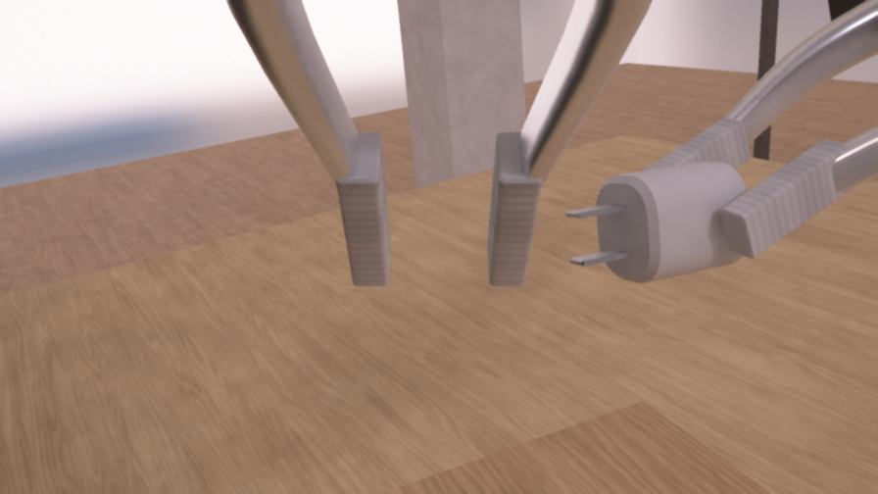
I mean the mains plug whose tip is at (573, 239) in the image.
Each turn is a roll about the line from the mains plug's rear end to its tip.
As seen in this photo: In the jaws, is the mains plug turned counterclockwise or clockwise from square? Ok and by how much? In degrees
Counterclockwise, 12.6°
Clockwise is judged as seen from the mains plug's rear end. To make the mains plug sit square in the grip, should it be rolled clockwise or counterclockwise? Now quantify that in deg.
Counterclockwise, 12.6°
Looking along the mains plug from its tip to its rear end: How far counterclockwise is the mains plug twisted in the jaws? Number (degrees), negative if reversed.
12.6
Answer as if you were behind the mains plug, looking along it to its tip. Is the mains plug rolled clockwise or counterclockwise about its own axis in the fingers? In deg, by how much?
Clockwise, 12.6°
